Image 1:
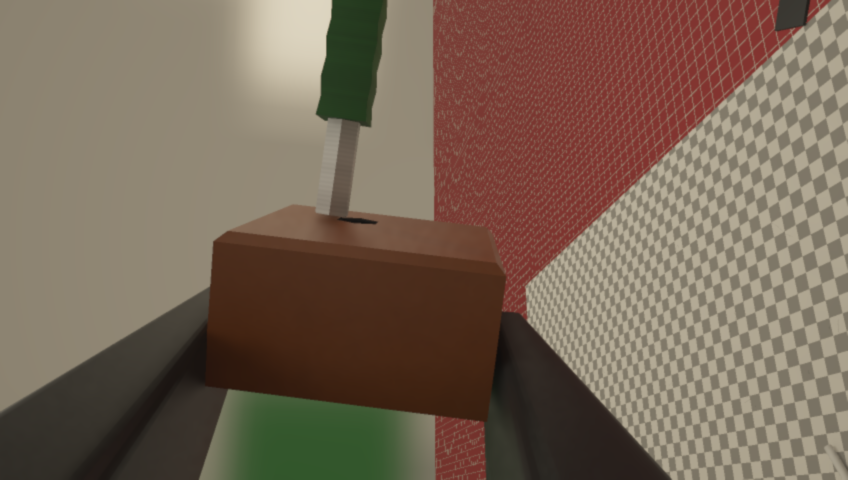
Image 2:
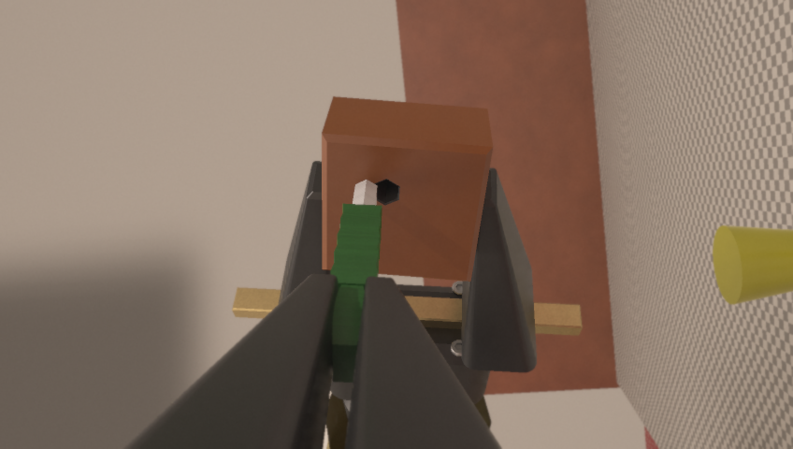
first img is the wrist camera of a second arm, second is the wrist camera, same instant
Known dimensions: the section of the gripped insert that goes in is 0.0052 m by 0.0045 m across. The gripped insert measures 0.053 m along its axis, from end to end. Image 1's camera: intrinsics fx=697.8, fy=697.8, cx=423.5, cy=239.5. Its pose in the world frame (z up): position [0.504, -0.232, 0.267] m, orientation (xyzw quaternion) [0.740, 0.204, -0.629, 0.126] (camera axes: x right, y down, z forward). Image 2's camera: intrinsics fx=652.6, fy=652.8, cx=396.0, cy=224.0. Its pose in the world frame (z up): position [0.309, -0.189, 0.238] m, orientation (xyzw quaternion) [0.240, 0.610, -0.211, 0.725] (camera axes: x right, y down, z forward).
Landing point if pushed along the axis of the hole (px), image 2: (366, 189)
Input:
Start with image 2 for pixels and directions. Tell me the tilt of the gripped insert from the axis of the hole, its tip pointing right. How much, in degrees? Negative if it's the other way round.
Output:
-1
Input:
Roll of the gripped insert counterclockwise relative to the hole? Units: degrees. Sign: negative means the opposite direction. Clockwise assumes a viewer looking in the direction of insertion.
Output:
1
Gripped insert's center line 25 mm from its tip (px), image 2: (358, 255)
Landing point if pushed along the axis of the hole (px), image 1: (331, 217)
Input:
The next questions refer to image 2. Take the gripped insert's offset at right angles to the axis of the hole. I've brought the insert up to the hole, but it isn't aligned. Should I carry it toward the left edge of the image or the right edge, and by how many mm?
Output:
The right edge, 4 mm
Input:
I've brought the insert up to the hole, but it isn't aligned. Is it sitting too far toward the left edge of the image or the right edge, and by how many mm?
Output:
The left edge, 4 mm
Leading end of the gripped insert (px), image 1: (331, 214)
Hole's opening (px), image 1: (358, 220)
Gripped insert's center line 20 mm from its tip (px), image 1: (350, 79)
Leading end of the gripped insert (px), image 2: (366, 190)
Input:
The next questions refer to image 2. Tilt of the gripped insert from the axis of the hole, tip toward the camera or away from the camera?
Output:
Away
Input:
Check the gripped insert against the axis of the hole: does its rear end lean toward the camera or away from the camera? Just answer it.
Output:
Toward
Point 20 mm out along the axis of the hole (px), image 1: (371, 83)
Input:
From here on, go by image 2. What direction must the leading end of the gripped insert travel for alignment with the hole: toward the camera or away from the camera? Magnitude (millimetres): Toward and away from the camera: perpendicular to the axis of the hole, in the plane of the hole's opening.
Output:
0 mm
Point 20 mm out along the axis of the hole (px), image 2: (378, 250)
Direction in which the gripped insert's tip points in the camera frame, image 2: [0.02, -0.50, 0.87]
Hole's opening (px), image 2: (385, 192)
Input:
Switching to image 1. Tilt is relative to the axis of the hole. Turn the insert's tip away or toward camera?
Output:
away
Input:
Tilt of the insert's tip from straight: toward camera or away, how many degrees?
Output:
Toward, 5°
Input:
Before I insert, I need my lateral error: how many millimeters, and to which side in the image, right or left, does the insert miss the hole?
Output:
4 mm, left
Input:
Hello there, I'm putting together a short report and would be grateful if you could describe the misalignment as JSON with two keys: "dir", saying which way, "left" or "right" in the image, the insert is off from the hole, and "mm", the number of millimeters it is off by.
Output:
{"dir": "left", "mm": 4}
